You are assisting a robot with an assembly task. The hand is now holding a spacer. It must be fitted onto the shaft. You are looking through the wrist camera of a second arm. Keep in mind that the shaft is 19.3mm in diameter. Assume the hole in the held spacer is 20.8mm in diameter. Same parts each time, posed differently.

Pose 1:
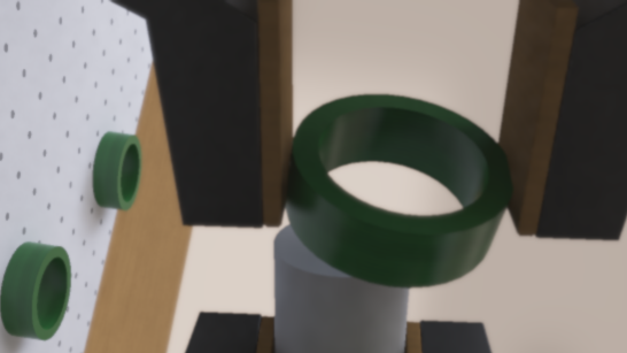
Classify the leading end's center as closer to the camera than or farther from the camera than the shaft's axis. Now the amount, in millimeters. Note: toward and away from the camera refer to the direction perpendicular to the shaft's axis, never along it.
3.5 mm closer
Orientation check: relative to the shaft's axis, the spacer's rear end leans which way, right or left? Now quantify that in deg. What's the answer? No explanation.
8° right
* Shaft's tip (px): [343, 242]
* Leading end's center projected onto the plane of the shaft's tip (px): [385, 257]

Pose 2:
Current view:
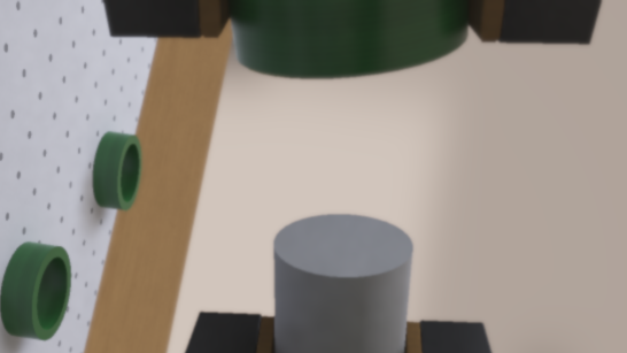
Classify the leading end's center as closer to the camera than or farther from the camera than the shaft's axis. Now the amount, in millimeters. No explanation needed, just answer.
1.9 mm closer
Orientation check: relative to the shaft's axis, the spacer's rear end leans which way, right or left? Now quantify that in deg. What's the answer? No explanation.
6° left
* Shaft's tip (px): [343, 242]
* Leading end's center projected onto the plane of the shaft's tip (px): [343, 249]

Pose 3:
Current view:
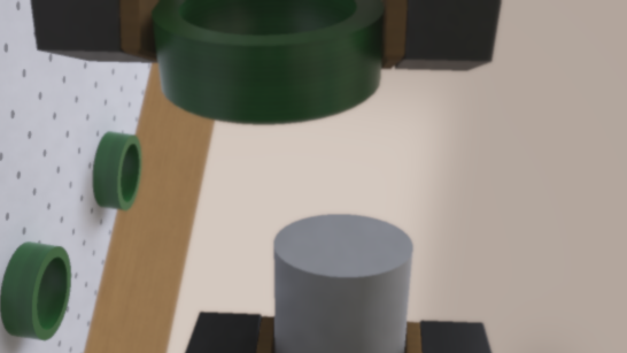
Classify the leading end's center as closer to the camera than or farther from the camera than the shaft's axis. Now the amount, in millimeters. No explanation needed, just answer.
0.9 mm farther
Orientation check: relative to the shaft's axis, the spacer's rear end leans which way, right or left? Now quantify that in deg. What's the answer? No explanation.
1° left
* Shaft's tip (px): [343, 242]
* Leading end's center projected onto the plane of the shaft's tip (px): [273, 239]

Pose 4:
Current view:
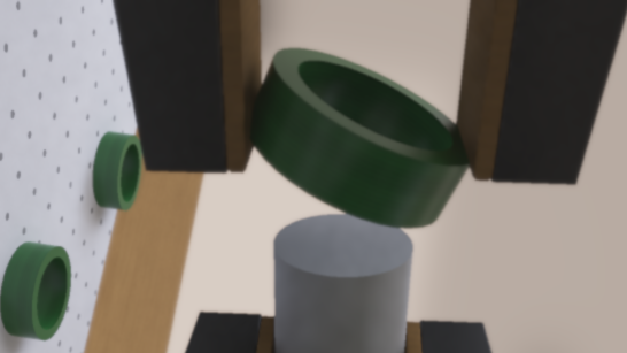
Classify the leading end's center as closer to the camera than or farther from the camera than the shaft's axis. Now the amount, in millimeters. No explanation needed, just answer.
2.5 mm closer
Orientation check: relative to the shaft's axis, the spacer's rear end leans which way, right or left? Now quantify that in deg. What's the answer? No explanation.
23° right
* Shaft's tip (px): [343, 242]
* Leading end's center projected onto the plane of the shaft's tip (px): [341, 251]

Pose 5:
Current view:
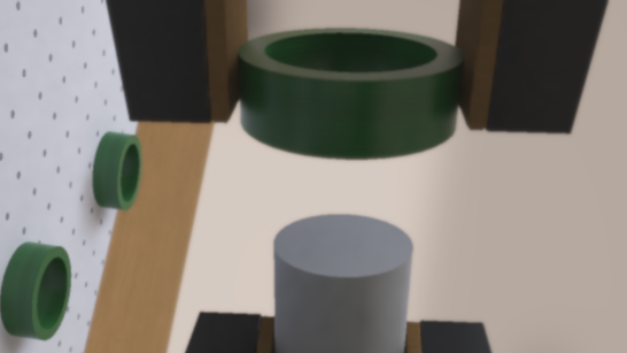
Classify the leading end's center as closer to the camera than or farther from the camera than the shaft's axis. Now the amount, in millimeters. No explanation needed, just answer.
0.0 mm
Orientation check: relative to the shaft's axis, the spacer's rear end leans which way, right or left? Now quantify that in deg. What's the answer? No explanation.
0°
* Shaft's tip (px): [343, 242]
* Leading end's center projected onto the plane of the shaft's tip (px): [343, 242]

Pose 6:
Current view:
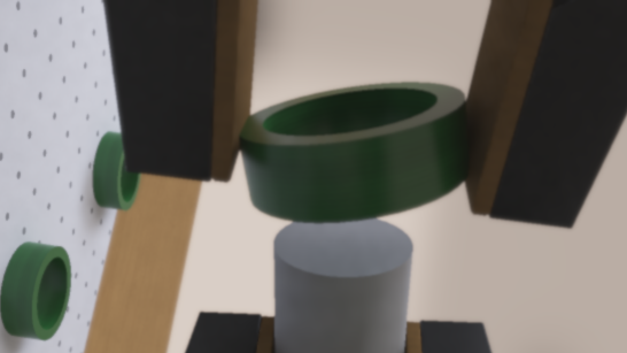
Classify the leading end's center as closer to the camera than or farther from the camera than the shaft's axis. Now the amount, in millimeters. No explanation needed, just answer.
5.9 mm closer
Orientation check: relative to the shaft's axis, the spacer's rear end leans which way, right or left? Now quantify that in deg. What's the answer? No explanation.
10° left
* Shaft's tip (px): [343, 242]
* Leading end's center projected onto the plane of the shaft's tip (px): [354, 263]

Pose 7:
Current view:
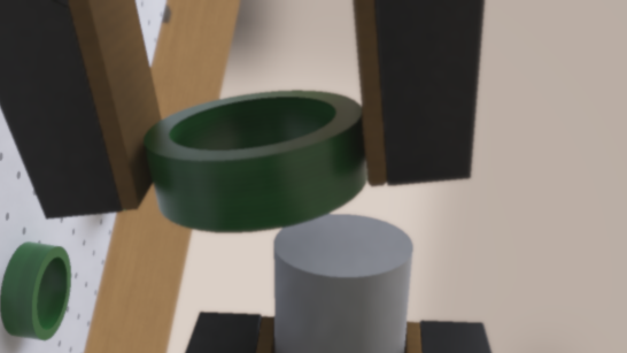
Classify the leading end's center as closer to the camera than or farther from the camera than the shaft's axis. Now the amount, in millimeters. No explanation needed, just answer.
2.2 mm closer
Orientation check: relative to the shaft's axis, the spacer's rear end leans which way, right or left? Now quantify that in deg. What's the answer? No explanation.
7° left
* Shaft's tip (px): [343, 242]
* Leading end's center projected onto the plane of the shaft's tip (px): [264, 249]

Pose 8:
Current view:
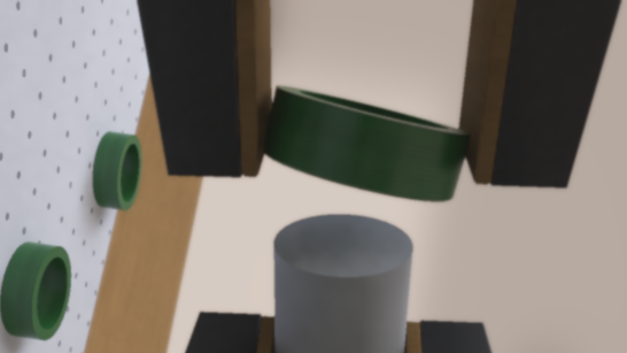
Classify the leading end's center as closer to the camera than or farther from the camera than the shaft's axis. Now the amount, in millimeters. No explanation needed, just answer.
5.2 mm farther
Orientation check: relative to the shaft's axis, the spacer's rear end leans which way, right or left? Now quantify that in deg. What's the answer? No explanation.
12° right
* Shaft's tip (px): [343, 242]
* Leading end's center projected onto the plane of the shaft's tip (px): [354, 227]
